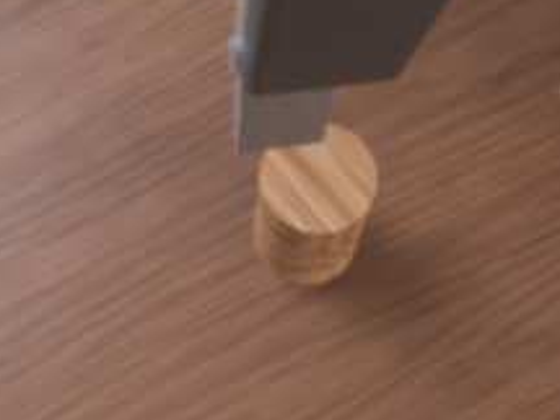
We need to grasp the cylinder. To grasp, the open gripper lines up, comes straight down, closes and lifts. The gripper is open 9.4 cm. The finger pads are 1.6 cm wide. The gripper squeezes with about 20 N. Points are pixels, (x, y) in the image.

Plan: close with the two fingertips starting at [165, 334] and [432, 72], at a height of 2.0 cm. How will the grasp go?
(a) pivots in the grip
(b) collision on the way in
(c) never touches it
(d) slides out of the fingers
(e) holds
e
